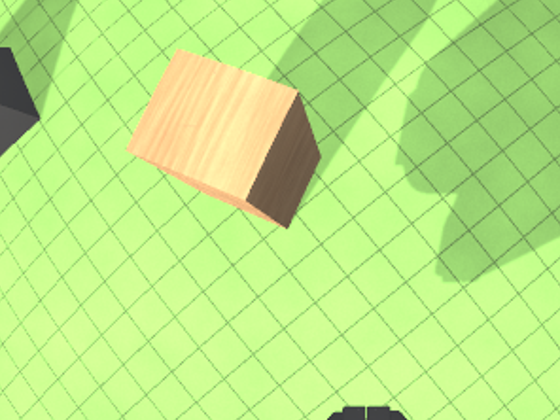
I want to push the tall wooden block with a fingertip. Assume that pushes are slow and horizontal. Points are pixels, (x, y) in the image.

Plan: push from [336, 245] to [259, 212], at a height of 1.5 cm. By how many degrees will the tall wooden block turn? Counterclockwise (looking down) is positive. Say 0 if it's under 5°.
-34
